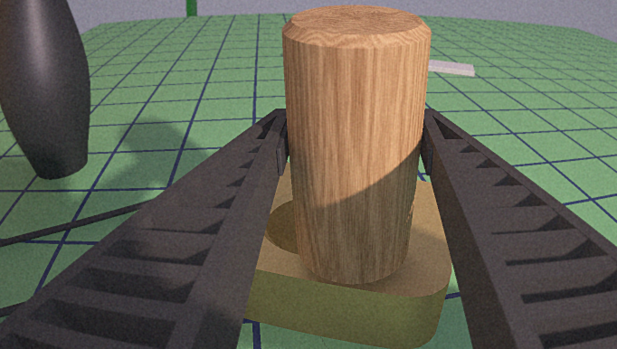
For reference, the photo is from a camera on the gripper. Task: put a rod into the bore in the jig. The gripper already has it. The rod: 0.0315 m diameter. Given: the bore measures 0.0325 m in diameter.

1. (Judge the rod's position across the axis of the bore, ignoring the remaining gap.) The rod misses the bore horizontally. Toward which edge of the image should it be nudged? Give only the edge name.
left
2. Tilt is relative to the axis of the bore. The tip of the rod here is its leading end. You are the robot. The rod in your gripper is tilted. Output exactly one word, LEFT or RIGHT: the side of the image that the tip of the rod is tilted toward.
RIGHT
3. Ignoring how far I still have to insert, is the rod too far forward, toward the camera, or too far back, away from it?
It's too far forward.
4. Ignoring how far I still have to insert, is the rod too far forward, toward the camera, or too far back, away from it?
It's too far forward.
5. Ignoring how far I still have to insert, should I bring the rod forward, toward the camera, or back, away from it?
I should bring it back.
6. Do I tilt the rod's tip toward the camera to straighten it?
Yes.
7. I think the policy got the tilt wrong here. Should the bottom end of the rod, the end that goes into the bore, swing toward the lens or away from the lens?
toward
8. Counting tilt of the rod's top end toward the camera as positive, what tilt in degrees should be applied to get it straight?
-5°
